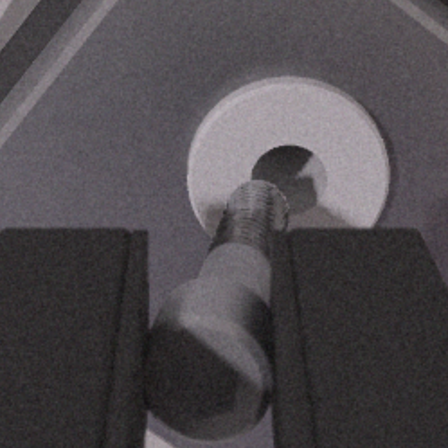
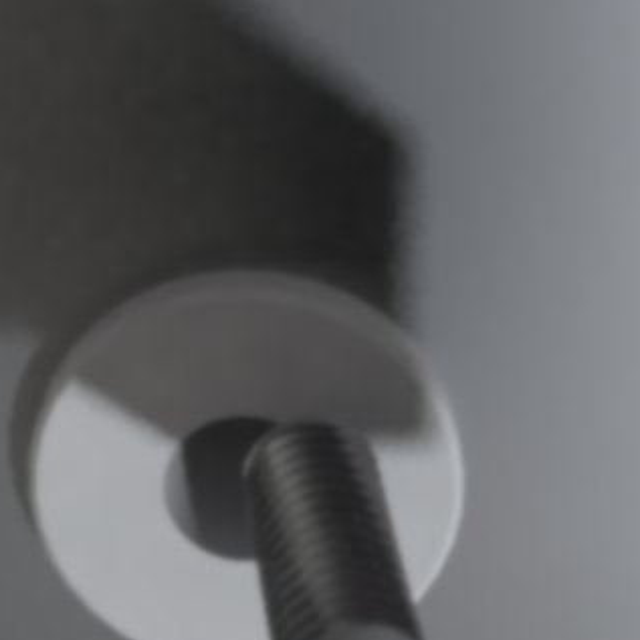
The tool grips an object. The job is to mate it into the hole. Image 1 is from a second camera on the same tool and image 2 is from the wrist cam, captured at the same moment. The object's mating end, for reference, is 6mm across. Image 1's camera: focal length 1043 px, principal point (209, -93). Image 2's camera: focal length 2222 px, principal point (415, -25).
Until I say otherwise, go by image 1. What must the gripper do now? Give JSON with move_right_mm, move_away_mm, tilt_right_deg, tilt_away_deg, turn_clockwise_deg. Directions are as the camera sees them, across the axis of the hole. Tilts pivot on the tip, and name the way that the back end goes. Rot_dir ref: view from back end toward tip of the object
{"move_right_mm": 3.2, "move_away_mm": -1.7, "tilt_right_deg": 9, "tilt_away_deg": 7, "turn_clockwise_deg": 0}
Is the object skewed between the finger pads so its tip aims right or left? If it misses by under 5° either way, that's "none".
right
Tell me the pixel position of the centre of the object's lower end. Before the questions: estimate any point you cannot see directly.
(258, 209)
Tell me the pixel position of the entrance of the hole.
(288, 180)
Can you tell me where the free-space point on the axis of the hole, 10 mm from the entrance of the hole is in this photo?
(297, 234)
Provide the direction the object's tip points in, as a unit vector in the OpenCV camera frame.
[0.17, -0.11, 0.98]
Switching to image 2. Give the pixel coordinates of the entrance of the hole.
(245, 489)
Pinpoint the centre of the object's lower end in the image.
(308, 469)
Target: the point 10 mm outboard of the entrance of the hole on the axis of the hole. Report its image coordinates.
(227, 620)
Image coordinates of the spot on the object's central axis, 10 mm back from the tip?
(341, 619)
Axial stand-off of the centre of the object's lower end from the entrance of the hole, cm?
0.18 cm
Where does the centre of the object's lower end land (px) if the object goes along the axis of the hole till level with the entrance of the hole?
(310, 449)
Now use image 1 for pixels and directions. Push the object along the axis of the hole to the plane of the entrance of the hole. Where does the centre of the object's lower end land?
(258, 200)
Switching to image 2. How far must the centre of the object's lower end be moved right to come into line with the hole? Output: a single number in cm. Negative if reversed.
-0.27
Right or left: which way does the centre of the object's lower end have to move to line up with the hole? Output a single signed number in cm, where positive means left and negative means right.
0.27
